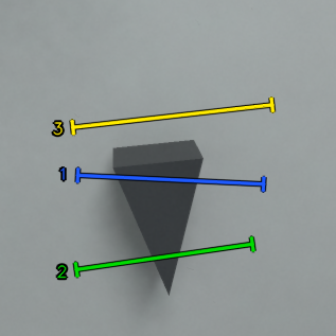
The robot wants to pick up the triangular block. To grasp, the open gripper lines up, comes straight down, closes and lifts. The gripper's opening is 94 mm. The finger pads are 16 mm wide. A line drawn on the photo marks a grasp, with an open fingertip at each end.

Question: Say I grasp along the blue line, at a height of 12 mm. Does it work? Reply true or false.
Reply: true
